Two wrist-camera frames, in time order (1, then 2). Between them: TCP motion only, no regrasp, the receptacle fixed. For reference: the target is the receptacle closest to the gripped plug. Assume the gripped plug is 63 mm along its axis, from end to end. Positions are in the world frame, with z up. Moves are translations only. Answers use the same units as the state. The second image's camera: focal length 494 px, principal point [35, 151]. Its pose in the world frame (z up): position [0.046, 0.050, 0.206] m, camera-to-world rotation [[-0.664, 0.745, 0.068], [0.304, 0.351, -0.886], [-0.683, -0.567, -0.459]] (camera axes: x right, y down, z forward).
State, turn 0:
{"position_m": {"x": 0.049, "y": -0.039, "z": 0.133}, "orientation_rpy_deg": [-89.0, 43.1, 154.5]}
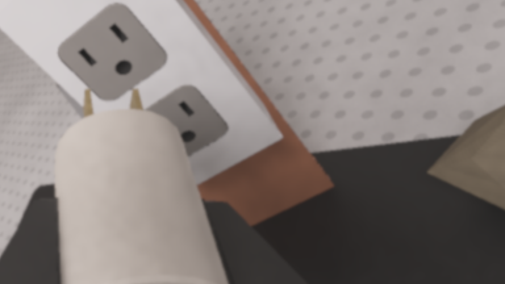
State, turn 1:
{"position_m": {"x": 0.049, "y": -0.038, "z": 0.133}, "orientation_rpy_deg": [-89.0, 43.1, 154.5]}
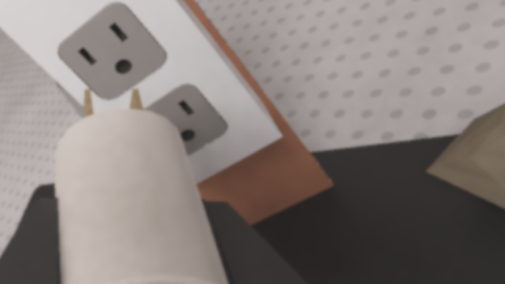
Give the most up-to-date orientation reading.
[-89.0, 43.1, 154.5]
